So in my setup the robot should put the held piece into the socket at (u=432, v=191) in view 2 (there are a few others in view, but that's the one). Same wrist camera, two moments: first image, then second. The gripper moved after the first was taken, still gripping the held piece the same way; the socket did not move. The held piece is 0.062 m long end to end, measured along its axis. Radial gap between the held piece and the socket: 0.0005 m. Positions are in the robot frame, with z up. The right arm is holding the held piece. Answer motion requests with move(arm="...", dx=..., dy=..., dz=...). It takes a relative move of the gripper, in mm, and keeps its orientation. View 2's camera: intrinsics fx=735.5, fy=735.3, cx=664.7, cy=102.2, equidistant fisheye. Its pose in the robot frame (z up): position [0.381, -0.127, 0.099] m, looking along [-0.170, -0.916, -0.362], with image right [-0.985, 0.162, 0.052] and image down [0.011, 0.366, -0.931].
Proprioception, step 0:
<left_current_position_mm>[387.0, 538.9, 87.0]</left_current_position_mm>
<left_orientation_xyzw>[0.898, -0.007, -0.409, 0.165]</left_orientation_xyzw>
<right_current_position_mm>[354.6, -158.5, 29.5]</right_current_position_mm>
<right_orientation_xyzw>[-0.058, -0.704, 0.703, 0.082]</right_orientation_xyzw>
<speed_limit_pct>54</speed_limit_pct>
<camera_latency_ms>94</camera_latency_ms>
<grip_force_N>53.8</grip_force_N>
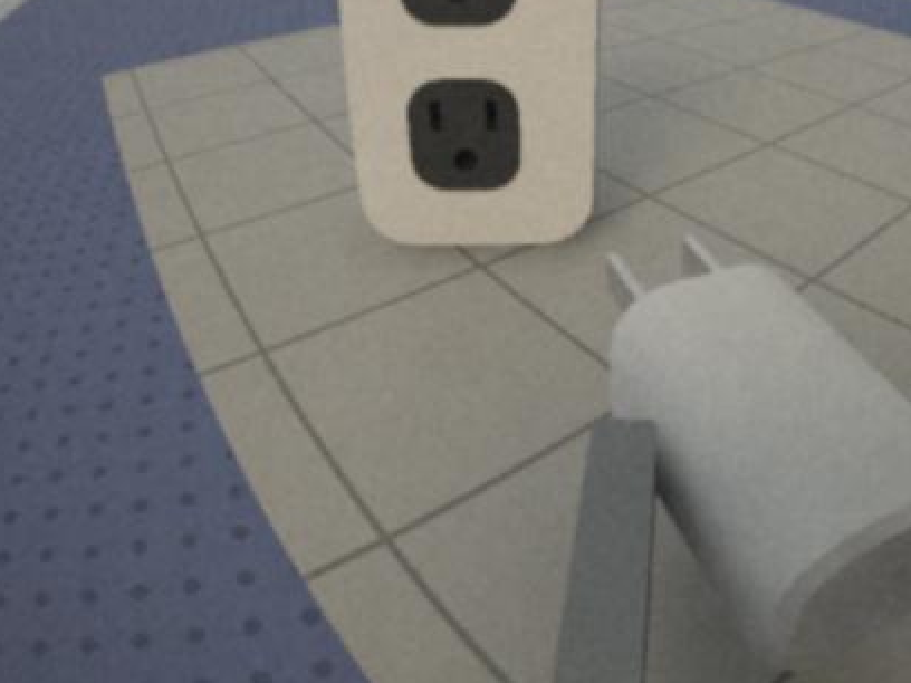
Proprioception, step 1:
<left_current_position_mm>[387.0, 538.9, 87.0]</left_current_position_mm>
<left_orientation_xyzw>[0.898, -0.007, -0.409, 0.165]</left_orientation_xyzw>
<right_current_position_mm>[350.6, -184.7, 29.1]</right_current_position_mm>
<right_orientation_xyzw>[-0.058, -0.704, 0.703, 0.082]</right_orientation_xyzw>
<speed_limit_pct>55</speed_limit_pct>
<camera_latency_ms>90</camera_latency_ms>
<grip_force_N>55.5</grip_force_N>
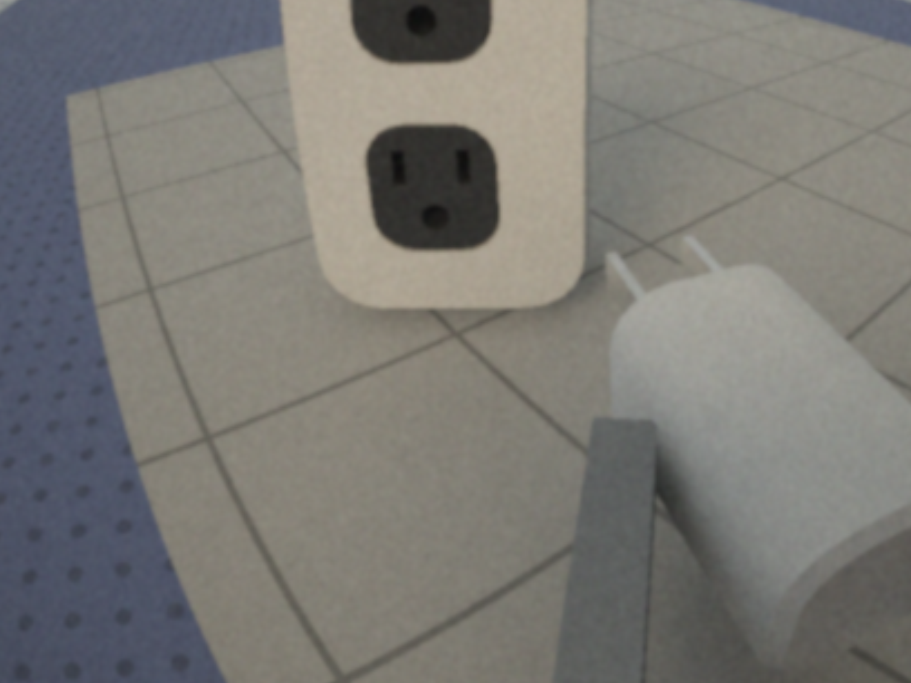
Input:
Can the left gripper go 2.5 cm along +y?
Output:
move(arm="left", dx=0.0, dy=25.0, dz=0.0)
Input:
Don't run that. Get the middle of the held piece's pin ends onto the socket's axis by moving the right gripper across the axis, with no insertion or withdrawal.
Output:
move(arm="right", dx=37.7, dy=0.0, dz=1.0)
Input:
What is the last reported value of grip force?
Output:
55.5 N
